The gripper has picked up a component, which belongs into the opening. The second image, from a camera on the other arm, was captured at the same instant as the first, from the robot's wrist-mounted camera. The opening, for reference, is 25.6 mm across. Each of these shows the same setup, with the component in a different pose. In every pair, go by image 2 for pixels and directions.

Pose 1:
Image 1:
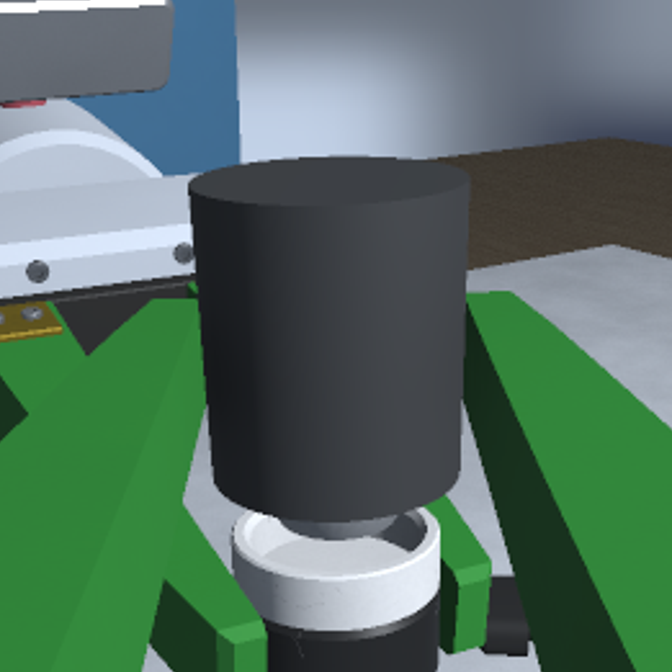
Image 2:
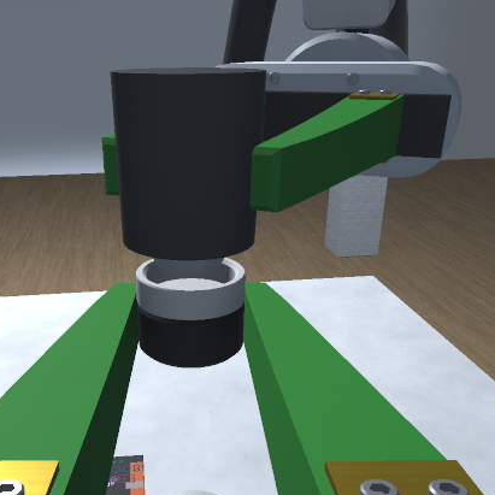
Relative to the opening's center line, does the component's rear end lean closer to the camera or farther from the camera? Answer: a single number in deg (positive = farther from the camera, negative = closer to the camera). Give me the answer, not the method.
0

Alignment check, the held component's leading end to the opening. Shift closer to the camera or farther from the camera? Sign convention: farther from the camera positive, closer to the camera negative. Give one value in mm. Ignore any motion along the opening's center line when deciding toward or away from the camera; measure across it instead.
0.2

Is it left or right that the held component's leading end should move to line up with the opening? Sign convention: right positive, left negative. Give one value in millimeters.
0.5
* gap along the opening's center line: 2.0 mm

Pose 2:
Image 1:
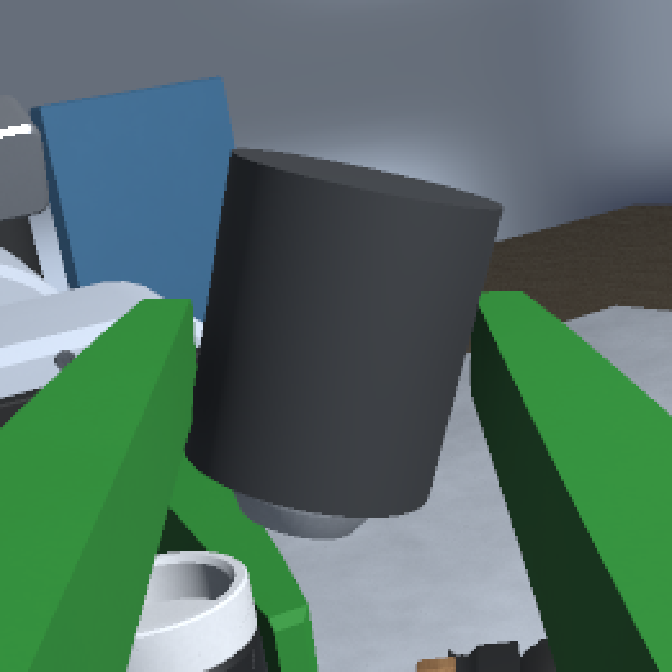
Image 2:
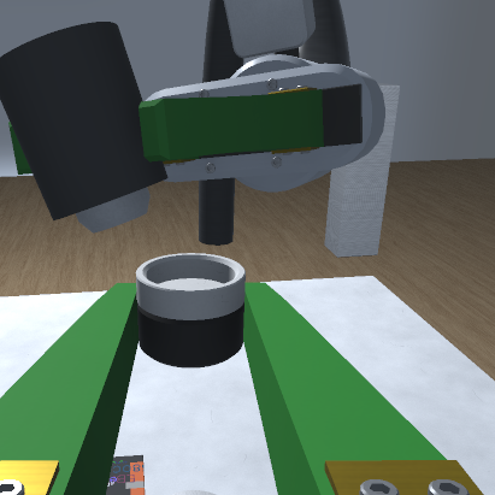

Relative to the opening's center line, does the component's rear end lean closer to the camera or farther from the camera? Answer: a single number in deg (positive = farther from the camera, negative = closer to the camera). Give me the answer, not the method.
11

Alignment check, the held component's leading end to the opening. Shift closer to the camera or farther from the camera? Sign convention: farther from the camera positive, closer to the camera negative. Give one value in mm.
-16.2

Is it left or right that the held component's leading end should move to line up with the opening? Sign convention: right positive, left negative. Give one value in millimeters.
20.3
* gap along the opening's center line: 10.0 mm
